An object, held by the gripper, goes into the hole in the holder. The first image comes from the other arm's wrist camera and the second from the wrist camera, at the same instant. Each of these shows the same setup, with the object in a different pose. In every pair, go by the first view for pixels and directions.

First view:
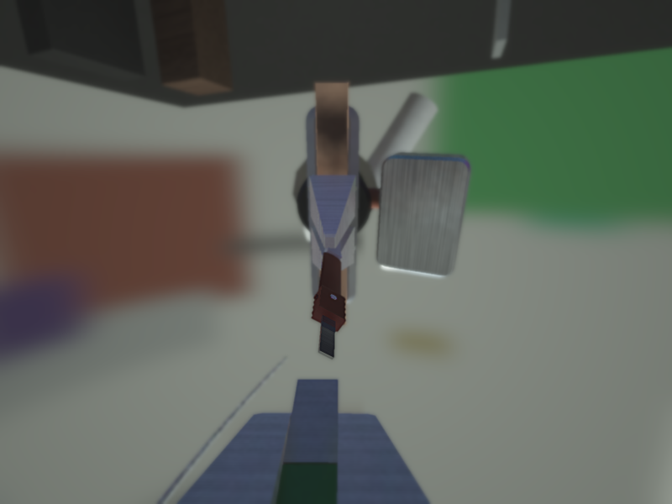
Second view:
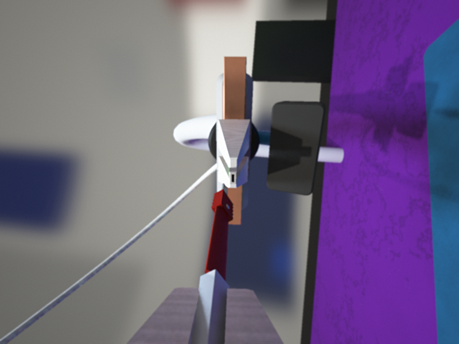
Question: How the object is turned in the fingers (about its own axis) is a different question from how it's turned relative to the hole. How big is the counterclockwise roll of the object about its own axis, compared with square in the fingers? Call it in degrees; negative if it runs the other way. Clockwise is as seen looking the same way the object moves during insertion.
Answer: +32
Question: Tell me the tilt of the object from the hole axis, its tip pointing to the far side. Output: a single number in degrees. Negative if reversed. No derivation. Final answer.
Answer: 0

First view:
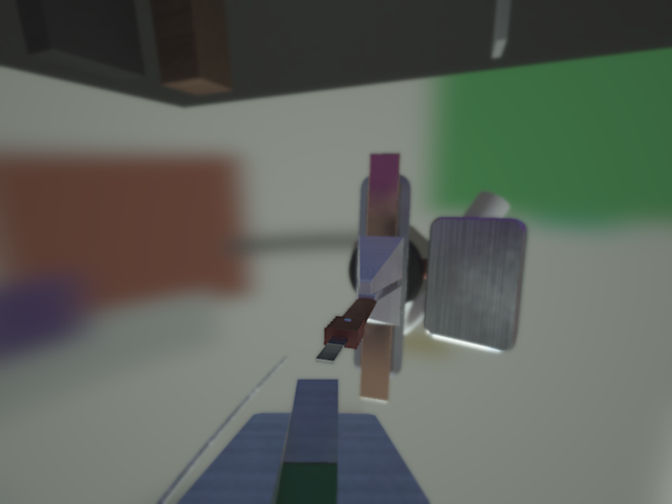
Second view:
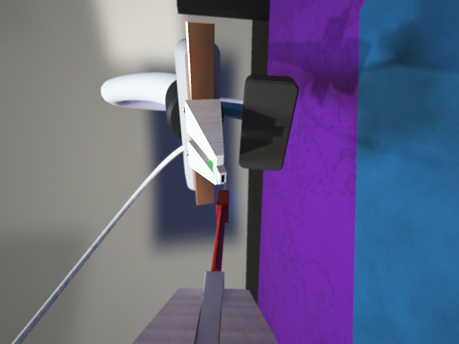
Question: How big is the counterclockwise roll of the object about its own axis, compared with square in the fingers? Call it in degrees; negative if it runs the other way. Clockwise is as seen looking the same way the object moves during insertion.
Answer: 0
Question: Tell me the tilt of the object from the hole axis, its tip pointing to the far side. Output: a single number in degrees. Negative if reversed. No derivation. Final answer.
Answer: -17

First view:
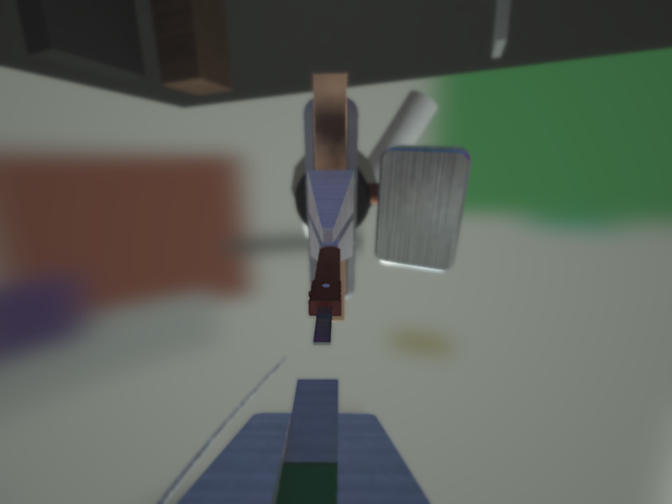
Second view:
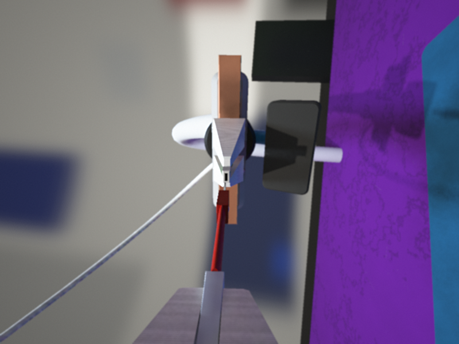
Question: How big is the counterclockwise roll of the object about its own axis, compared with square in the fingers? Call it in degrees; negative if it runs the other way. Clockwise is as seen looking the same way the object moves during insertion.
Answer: 0
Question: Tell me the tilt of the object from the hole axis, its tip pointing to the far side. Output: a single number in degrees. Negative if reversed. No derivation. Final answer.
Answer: 0

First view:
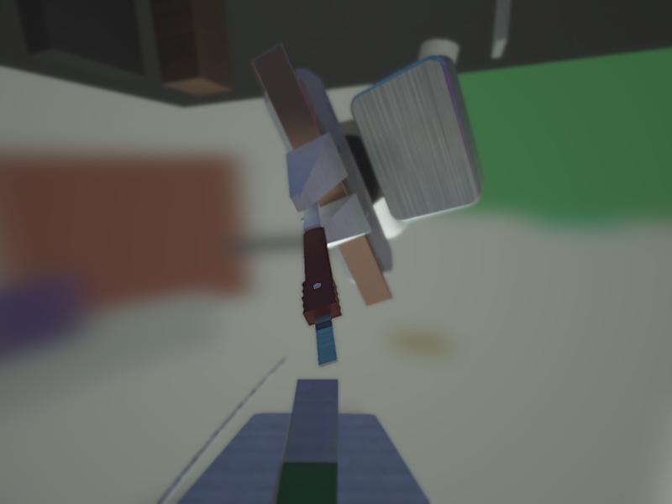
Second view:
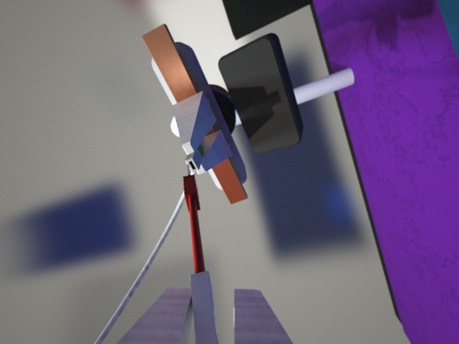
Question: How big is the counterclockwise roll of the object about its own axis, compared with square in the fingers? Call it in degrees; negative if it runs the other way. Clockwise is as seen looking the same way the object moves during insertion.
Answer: +6
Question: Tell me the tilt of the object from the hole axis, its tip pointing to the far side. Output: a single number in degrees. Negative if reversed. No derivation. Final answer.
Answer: +9
